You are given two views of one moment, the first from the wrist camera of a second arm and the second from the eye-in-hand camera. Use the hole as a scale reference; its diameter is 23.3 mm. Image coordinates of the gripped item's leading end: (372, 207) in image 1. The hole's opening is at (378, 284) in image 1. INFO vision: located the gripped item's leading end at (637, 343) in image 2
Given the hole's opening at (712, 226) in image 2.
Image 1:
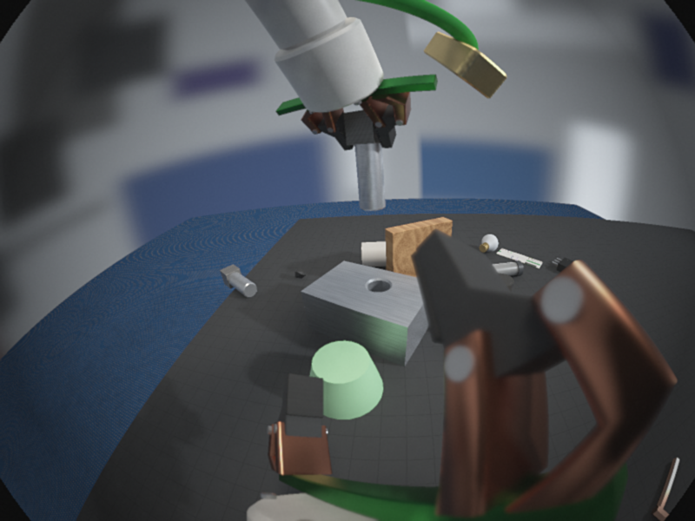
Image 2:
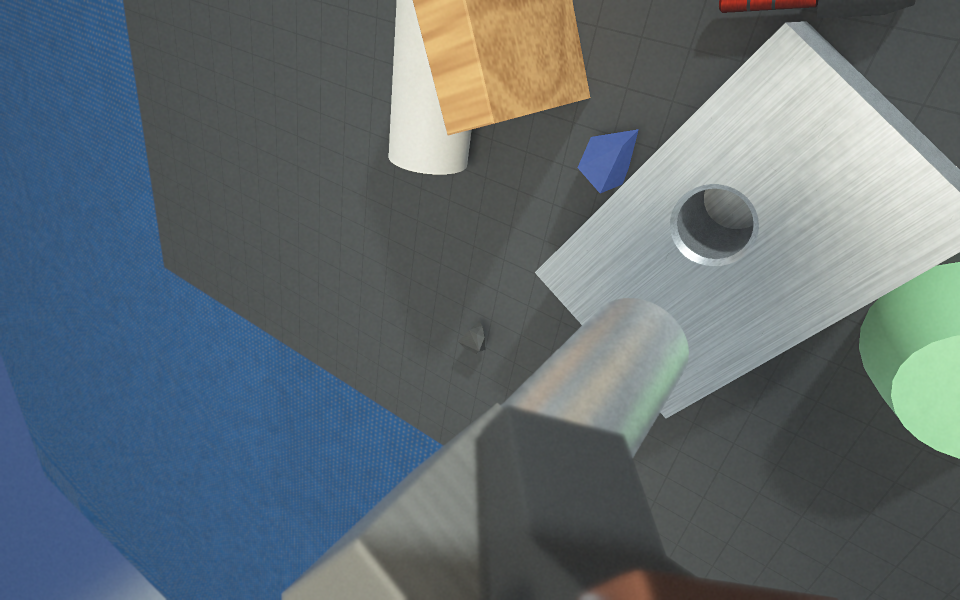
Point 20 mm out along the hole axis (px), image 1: (378, 267)
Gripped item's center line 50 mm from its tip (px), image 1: (368, 149)
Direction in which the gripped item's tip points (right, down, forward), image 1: [0.09, 0.90, 0.44]
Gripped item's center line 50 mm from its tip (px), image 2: (524, 486)
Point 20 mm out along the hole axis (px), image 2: (696, 244)
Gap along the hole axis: 79.1 mm
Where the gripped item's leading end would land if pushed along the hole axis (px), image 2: (722, 236)
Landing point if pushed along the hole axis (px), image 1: (376, 287)
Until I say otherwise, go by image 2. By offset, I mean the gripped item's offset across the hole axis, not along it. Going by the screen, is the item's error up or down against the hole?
The error is down on the screen.
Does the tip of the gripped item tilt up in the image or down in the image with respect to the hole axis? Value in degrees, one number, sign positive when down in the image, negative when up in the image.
0
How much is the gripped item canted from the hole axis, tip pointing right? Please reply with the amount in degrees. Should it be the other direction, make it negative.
0
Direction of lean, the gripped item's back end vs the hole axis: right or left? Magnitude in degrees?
0°
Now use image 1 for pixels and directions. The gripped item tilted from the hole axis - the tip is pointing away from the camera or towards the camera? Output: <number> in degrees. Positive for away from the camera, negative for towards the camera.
0
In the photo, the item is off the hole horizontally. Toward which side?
The left side
